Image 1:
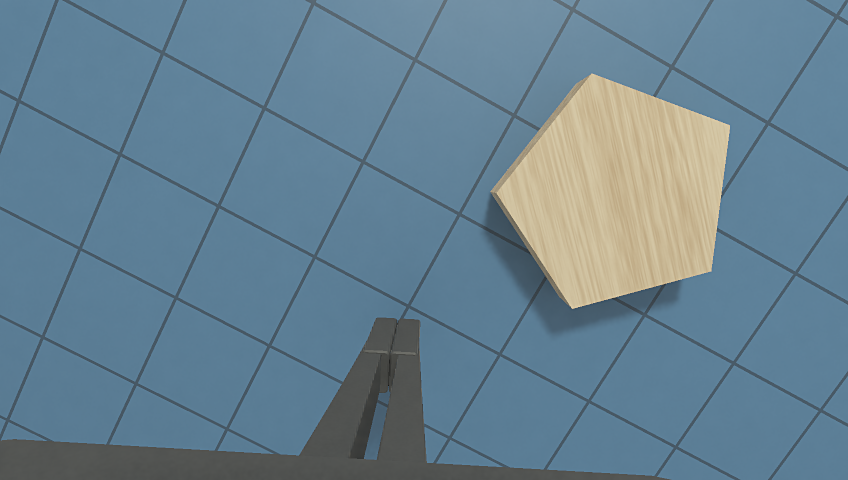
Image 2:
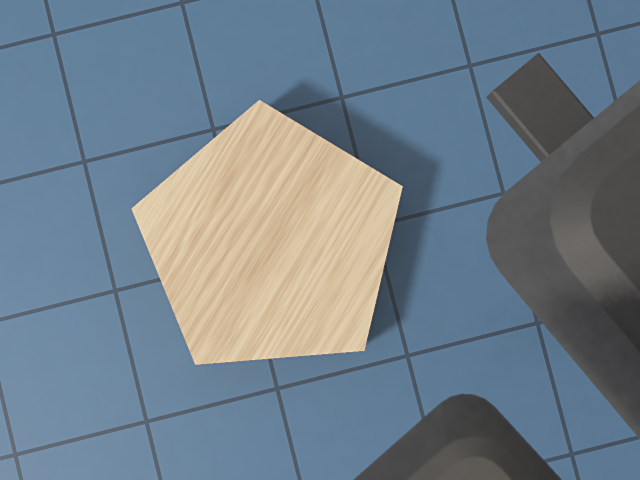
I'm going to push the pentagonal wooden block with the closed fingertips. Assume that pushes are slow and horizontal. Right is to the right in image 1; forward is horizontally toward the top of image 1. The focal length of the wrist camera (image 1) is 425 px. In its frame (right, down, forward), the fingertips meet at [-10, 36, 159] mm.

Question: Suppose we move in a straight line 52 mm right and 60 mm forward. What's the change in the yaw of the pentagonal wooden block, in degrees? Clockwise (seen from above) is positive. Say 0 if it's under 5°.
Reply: 26
